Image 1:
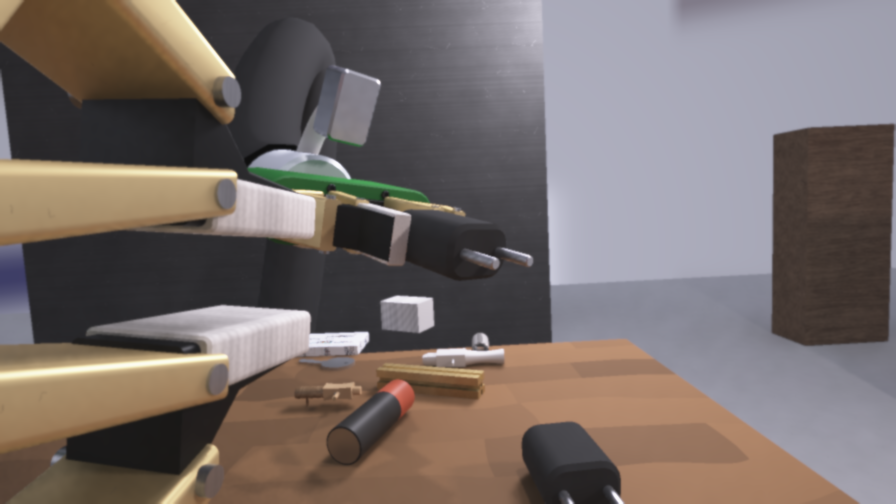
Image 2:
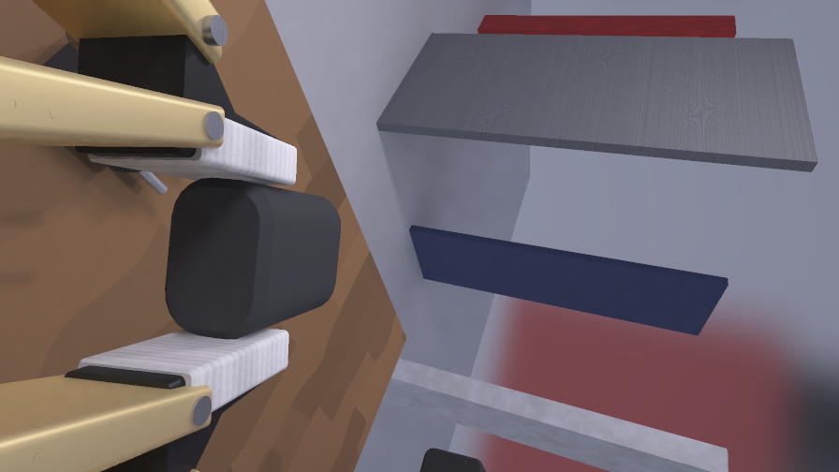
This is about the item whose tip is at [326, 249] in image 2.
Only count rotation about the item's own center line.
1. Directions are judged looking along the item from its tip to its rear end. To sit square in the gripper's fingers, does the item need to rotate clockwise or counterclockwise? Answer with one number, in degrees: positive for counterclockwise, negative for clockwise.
-3
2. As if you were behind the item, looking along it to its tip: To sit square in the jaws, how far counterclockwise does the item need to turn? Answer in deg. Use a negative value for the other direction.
3
